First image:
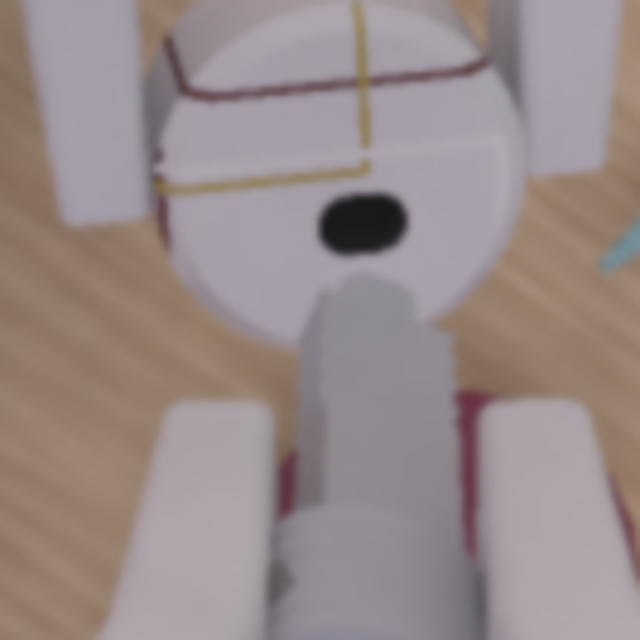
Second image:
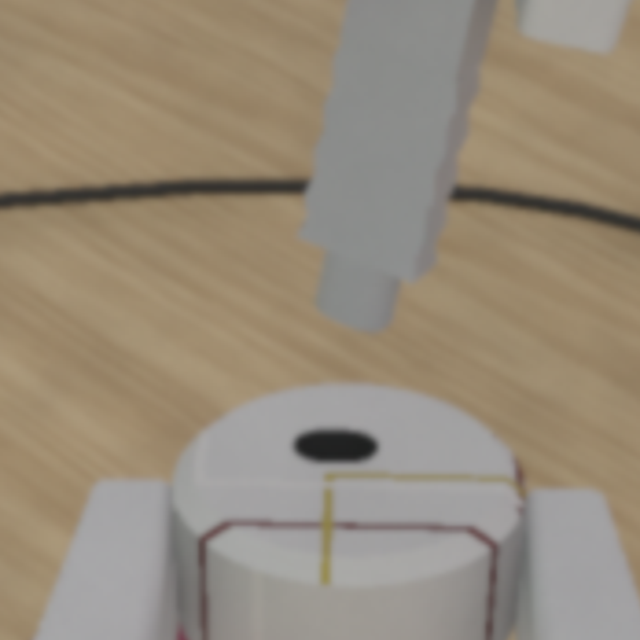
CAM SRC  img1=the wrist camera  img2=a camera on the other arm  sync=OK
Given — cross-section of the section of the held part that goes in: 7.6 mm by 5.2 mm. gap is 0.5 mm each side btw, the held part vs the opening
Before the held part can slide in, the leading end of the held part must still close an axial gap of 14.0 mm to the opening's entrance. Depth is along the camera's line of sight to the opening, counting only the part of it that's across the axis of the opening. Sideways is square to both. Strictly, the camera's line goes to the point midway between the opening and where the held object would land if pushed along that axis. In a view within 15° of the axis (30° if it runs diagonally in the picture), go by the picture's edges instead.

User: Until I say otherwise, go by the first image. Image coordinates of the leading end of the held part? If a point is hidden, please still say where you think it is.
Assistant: (376, 302)
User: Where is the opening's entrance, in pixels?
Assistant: (362, 224)
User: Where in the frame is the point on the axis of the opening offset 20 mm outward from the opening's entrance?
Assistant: (404, 321)
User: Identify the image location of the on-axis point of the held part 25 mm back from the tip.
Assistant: (377, 446)
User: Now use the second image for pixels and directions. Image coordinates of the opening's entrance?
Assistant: (335, 446)
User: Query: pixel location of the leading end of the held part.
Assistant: (352, 313)
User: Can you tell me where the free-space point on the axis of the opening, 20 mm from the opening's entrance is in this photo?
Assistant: (338, 260)
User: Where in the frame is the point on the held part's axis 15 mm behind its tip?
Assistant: (385, 168)
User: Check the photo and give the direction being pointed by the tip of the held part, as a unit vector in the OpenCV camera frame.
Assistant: [-0.20, 0.80, 0.57]
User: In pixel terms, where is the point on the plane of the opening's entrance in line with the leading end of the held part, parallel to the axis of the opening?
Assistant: (350, 440)
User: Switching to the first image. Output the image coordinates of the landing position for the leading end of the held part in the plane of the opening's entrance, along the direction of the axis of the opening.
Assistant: (348, 236)
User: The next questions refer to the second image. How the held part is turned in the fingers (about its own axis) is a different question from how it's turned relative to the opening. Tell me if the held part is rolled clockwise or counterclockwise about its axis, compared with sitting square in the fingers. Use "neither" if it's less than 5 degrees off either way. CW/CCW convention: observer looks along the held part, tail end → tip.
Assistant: clockwise
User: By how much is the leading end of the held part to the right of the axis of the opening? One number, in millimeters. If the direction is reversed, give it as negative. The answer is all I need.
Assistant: 1.4
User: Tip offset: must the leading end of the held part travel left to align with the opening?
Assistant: yes
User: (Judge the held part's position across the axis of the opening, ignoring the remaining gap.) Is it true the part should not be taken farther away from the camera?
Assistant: Yes
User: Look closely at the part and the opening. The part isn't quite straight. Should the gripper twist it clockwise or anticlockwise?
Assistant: anticlockwise
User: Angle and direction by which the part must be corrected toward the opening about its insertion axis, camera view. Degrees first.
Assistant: 25° counterclockwise
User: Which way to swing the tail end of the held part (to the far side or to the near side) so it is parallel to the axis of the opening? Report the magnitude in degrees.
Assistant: 0 degrees
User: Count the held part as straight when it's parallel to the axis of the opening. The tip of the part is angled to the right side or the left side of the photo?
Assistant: It is angled to the left side.
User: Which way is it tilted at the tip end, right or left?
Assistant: left
